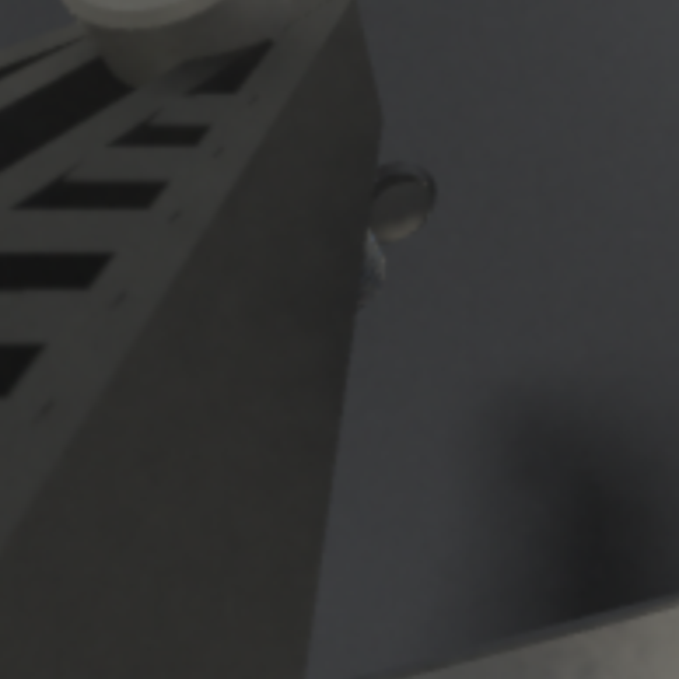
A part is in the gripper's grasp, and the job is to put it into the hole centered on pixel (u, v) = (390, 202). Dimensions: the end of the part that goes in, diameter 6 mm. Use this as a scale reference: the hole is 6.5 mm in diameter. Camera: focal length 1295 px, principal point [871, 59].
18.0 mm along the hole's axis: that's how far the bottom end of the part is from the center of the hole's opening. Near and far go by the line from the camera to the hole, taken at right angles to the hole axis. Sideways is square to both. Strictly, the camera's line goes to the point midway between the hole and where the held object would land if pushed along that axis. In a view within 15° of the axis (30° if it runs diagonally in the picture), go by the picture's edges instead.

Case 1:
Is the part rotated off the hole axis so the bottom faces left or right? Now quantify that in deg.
9 deg left

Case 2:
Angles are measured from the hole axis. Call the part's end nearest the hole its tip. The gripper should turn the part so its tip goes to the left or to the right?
So the tip goes to the right.

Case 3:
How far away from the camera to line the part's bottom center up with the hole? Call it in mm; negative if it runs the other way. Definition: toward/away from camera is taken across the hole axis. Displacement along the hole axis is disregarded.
15.2

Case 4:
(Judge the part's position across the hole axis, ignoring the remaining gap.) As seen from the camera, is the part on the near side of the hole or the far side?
near

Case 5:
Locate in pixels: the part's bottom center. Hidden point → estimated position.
[342, 279]

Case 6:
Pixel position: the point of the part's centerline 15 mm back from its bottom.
[273, 156]

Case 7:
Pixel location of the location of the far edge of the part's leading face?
[319, 254]

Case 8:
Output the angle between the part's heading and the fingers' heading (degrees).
66

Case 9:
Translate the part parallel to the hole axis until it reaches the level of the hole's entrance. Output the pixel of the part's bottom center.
[437, 366]
